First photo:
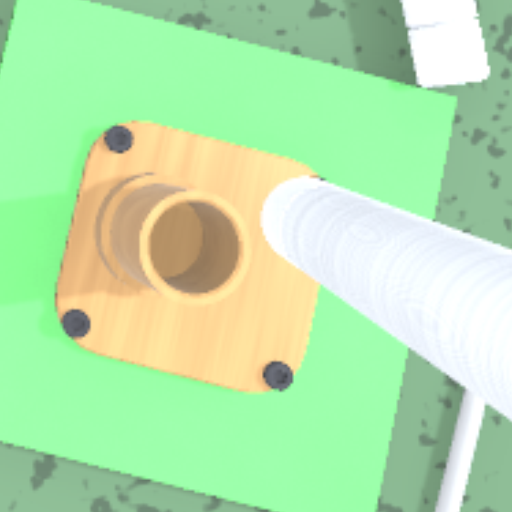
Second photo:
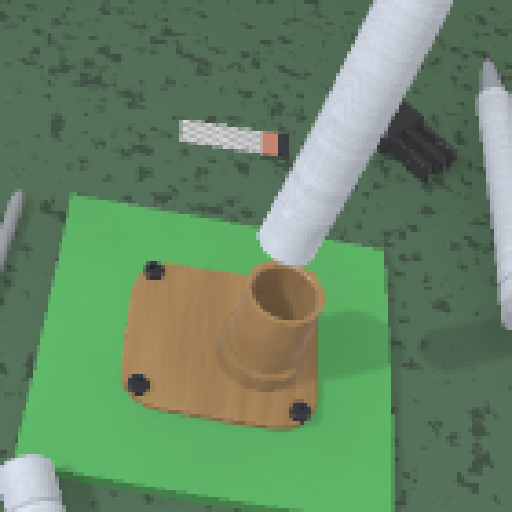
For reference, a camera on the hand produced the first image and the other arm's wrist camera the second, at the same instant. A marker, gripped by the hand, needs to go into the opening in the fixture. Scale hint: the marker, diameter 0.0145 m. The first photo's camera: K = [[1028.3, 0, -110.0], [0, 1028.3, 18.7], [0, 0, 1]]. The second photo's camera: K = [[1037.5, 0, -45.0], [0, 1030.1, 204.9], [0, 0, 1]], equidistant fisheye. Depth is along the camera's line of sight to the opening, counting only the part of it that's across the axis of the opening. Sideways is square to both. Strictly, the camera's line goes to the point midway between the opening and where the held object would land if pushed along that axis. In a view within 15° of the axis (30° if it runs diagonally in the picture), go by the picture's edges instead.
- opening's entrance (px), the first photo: [195, 247]
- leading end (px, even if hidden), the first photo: [304, 219]
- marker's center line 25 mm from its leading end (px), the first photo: [351, 244]
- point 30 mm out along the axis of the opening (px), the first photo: [254, 269]
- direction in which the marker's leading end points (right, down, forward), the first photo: [0.13, 0.05, 0.99]
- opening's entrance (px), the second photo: [285, 291]
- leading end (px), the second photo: [284, 246]
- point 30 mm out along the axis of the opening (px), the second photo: [316, 215]
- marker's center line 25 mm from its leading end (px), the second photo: [326, 170]
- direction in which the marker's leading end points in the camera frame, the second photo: [-0.18, 0.71, 0.68]
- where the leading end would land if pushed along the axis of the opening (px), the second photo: [257, 316]
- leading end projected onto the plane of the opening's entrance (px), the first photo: [242, 206]

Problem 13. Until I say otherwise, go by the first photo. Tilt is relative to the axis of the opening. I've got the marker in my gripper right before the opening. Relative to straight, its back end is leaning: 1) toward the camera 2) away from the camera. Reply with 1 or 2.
1

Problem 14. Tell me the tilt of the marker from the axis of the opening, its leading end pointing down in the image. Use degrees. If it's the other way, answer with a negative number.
-5

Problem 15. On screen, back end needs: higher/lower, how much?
Higher, 5°

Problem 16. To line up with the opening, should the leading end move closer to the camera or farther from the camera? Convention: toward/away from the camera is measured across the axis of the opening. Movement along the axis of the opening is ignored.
closer

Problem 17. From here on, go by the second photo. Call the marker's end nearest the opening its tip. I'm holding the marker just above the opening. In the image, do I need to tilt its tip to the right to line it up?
Yes

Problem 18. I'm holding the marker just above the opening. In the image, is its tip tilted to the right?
No
